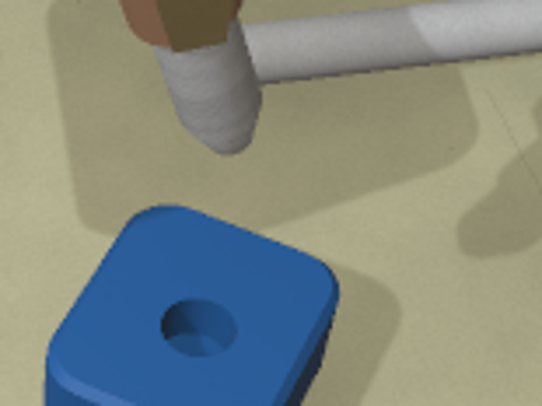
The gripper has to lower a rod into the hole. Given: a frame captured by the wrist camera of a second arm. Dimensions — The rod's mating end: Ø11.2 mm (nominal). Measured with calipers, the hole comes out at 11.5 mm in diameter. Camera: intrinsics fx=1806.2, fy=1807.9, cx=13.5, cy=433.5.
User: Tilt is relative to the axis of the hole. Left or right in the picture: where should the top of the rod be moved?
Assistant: Right
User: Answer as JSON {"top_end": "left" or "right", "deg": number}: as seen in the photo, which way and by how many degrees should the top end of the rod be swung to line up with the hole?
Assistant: {"top_end": "right", "deg": 19.1}
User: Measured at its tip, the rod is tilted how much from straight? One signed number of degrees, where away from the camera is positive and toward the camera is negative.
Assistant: +6.6°
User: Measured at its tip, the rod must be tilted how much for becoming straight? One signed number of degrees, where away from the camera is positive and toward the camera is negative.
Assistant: -6.6°
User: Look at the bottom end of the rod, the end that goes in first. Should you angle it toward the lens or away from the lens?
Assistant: toward
